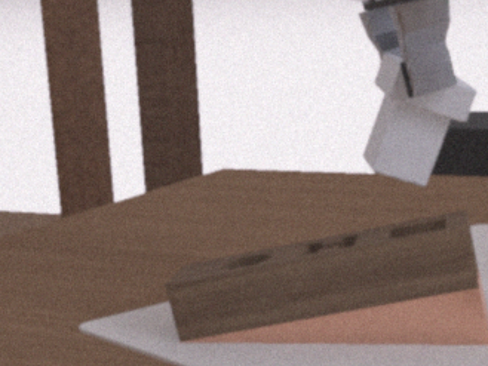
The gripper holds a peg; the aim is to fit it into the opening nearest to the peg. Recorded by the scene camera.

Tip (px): [392, 172]
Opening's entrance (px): [416, 228]
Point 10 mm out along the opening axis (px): [412, 211]
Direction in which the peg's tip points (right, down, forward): [-0.31, 0.89, 0.33]
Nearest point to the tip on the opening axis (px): [404, 171]
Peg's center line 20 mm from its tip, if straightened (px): [385, 137]
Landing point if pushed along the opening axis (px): [404, 228]
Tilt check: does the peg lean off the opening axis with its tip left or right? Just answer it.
Left
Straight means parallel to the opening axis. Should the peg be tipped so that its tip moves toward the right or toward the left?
Its tip should move toward the right.
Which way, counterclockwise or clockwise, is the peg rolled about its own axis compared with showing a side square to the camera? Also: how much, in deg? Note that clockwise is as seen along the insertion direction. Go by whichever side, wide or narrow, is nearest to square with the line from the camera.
16° counterclockwise
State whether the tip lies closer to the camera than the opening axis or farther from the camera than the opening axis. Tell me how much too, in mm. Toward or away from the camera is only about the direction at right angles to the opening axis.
Hard to tell from this view: somewhere between 5 mm closer and 13 mm farther. A closer look or another angle would help.
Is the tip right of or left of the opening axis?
Left
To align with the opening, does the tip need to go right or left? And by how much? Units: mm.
7 mm right
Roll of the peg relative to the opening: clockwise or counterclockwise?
Counterclockwise
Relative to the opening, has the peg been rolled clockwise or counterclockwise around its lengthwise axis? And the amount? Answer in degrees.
16° counterclockwise
